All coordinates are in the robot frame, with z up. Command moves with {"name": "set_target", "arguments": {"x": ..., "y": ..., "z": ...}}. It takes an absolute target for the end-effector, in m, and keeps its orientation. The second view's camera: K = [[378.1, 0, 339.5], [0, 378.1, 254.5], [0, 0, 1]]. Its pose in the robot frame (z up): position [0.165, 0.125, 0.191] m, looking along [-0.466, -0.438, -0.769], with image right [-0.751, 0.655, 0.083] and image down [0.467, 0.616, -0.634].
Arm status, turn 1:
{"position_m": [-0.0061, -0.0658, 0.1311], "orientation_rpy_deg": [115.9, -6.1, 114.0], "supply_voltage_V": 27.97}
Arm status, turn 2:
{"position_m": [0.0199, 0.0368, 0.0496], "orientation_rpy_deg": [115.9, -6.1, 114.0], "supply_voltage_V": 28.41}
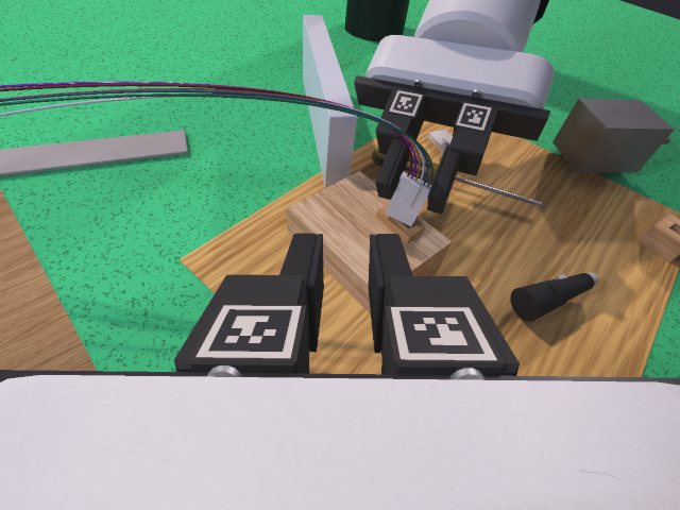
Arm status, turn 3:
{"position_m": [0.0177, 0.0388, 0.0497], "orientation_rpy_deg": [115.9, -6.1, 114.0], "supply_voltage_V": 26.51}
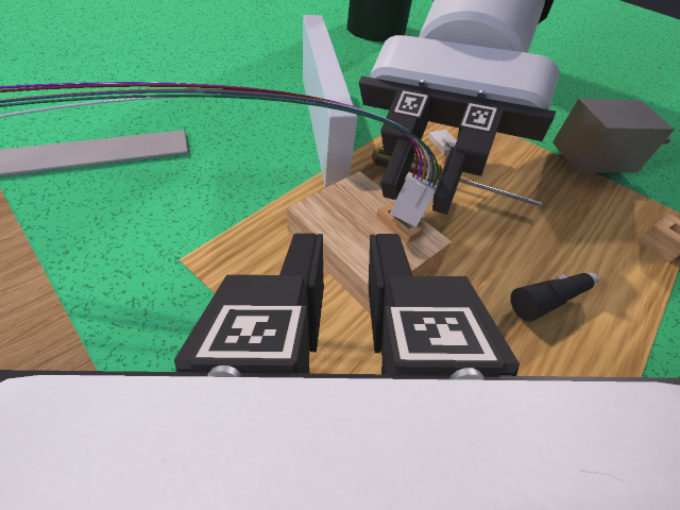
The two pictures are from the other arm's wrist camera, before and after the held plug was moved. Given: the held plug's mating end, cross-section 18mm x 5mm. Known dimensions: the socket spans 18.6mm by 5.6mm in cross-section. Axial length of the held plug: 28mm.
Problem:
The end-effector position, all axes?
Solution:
[0.0177, 0.0388, 0.0497]

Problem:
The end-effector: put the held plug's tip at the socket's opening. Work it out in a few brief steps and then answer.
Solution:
Now at [0.0177, 0.0388, 0.0497]
Move by [-0.0006, -0.0021, -0.0017]
x: 0.0177 - 0.0006 = 0.0171
y: 0.0388 - 0.0021 = 0.0367
z: 0.0497 - 0.0017 = 0.0480
Answer: {"name": "set_target", "arguments": {"x": 0.0171, "y": 0.0367, "z": 0.0480}}

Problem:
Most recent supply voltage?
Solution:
26.51 V
